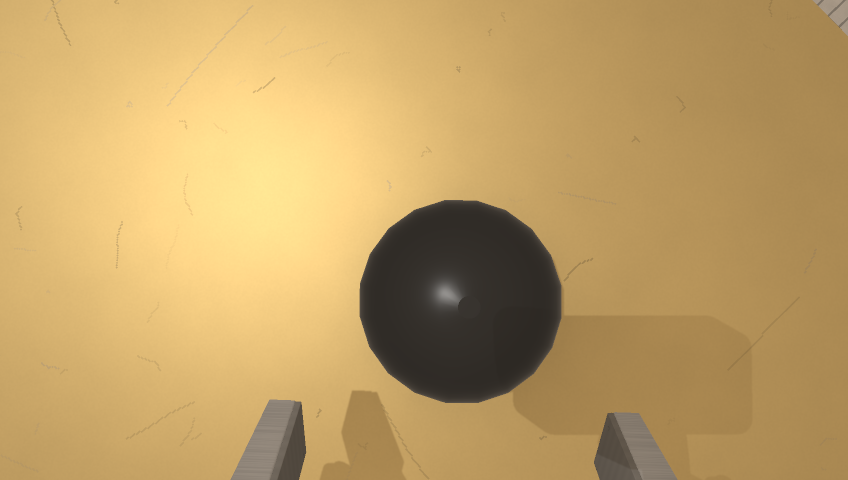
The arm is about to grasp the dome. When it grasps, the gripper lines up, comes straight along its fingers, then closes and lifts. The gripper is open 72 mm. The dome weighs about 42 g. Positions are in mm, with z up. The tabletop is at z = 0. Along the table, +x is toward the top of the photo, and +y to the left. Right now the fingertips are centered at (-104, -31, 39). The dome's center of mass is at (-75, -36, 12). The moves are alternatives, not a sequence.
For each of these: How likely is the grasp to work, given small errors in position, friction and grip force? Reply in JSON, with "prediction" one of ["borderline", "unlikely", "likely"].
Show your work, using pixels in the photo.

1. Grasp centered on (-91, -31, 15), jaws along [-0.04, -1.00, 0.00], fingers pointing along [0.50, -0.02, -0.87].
Open fingertips: (325, 353) and (571, 363)
Their height above the table: 15 mm
Way in: clear.
The fingers overlap it by 11 mm from their tips.
They meet a corner or a slope.
That's too steep for friction to hold.
Answer: {"prediction": "unlikely"}

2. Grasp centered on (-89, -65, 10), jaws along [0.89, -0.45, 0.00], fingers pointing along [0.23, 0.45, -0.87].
Open fingertips: (505, 458) and (610, 243)
Their height above the table: 10 mm
Way in: clear.
The fingers overlap it by 3 mm from their tips.
They only catch its edge, so the first finger pushes it aside.
Answer: {"prediction": "unlikely"}
